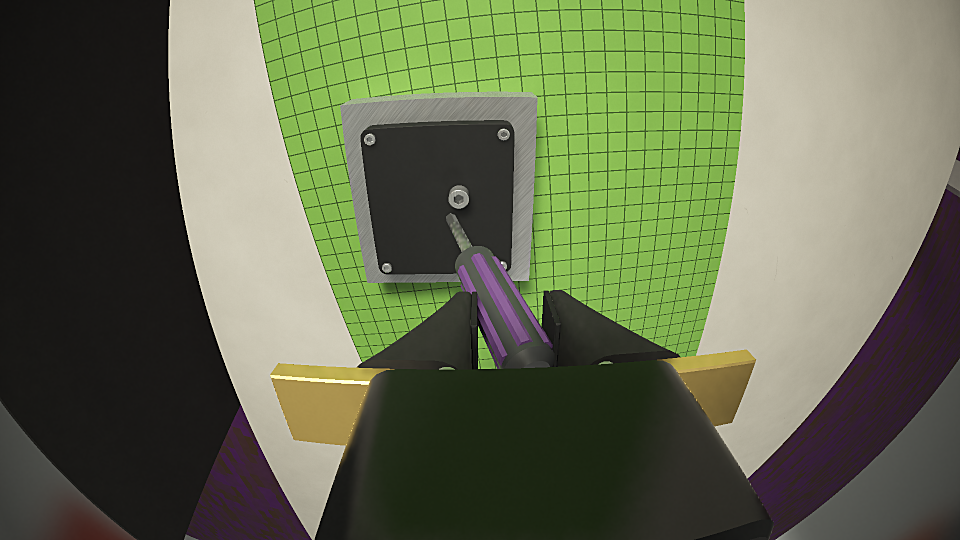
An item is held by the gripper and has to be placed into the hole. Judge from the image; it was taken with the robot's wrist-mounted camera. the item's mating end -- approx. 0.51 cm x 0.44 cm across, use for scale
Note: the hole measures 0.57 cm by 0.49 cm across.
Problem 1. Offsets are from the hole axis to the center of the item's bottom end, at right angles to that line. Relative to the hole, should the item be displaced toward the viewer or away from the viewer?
Toward the viewer

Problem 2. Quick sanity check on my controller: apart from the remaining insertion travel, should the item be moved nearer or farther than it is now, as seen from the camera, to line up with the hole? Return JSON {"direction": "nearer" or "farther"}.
{"direction": "nearer"}

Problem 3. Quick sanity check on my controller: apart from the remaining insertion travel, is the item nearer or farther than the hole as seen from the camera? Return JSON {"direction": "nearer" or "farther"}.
{"direction": "farther"}

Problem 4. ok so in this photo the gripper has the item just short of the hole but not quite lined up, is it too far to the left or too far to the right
too far to the left

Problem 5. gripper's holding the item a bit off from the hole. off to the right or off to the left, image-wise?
to the left

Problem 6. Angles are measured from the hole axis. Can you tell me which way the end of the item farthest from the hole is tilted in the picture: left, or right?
Right

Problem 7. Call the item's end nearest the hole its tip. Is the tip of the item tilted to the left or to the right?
The tip is tilted to the left.
